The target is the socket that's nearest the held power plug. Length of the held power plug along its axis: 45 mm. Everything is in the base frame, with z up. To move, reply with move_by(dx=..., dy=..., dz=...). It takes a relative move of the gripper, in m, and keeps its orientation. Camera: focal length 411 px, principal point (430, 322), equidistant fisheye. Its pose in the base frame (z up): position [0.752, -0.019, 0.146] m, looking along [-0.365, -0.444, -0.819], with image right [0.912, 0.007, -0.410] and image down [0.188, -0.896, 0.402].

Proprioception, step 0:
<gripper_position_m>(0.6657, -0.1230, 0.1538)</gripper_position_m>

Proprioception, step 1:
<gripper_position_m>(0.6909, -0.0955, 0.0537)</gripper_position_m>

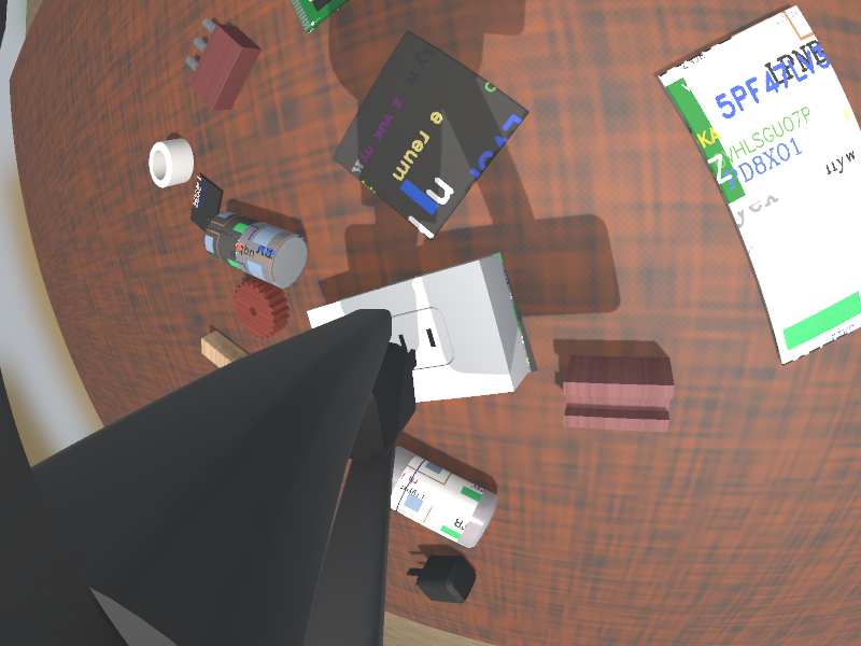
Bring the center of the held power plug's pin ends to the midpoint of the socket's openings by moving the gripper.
move_by(dx=0.0029, dy=0.0019, dz=-0.0094)
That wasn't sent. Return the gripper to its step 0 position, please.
move_by(dx=-0.0252, dy=-0.0275, dz=0.1001)
